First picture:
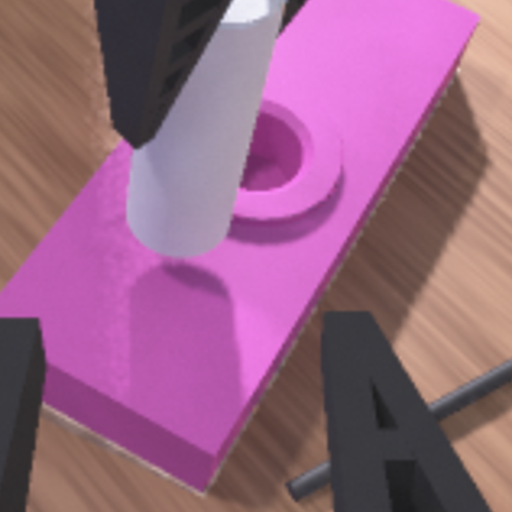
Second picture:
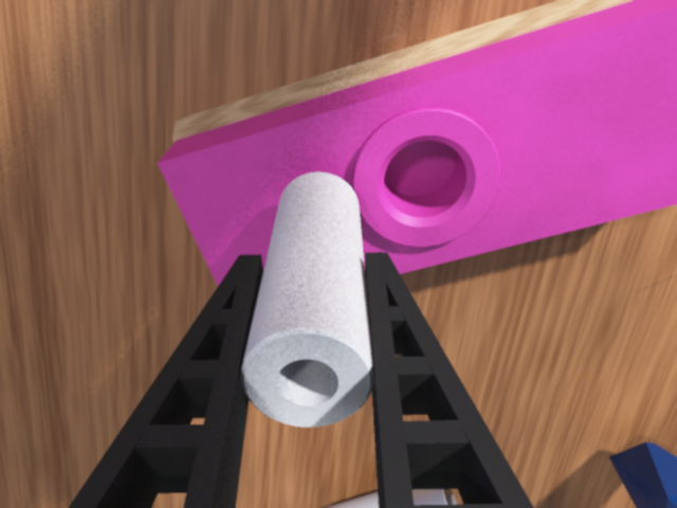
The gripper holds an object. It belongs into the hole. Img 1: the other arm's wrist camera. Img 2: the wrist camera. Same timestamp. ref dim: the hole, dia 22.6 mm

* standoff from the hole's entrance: 6 mm
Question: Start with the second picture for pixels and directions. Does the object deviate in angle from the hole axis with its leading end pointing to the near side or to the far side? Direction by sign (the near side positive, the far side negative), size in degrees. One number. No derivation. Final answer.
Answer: 0
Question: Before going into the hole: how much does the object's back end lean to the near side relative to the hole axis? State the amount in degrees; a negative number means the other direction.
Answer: 0
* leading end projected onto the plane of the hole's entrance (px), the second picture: (319, 201)
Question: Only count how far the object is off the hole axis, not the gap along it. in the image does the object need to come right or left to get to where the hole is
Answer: right
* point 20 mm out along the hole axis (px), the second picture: (438, 215)
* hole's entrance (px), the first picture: (254, 144)
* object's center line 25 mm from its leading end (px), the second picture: (315, 257)
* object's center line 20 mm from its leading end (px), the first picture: (189, 152)
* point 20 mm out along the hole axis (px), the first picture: (270, 83)
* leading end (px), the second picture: (318, 209)
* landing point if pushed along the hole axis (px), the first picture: (175, 229)
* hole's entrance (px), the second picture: (426, 183)
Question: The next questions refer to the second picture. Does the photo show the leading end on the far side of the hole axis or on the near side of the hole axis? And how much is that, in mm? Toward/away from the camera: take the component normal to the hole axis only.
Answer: 0 mm
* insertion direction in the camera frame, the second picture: [0.00, -0.50, 0.87]
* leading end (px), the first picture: (178, 213)
